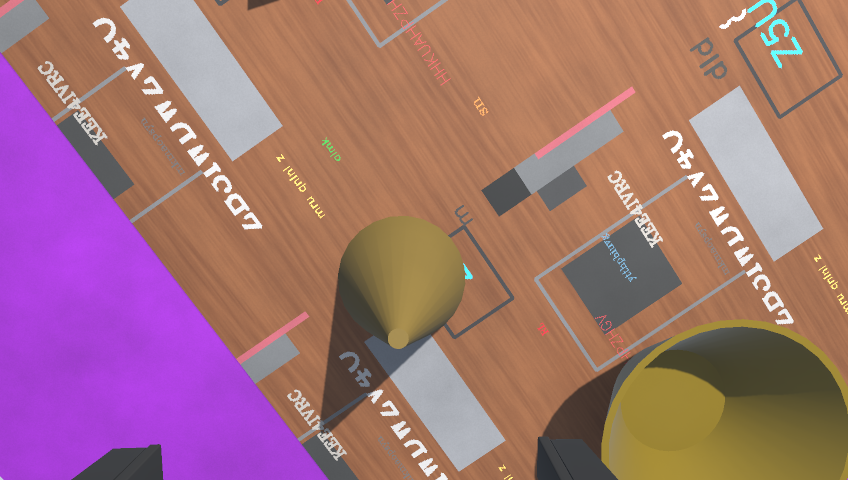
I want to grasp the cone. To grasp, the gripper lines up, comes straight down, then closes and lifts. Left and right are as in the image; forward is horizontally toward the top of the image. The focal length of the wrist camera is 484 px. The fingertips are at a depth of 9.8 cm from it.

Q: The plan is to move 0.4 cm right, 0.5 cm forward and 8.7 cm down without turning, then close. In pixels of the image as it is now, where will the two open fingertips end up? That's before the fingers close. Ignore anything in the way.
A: [288, 320] and [486, 318]

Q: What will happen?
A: It's held firmly, and lifts cleanly.
